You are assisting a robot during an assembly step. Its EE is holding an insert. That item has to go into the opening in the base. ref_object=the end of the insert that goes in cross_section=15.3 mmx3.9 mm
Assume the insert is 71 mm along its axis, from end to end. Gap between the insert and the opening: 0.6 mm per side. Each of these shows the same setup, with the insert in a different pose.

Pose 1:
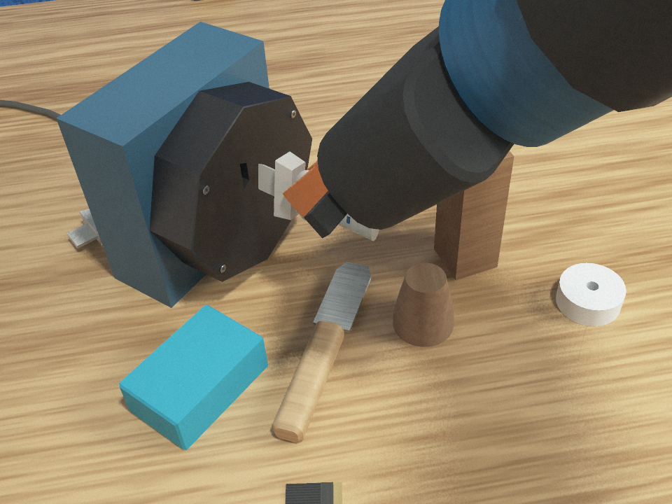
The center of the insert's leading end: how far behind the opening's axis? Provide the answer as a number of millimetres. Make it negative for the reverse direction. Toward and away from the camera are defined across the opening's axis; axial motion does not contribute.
-2.9
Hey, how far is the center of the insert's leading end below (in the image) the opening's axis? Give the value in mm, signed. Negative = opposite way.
-2.8

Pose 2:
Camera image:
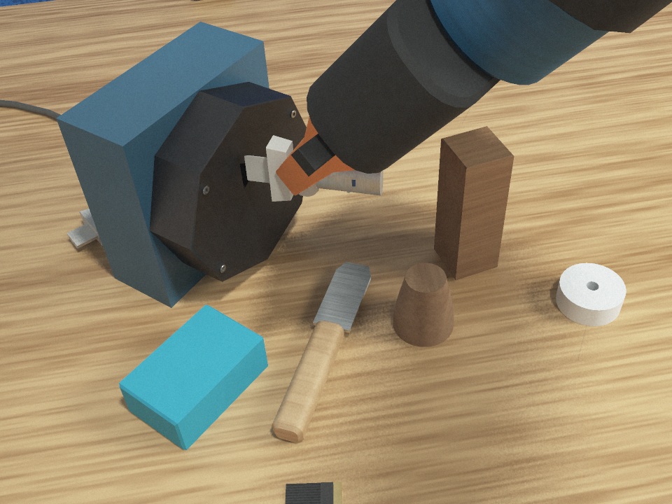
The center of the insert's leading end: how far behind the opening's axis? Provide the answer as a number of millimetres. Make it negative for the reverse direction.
-5.4
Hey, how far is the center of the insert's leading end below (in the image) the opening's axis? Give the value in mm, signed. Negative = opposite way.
-4.3
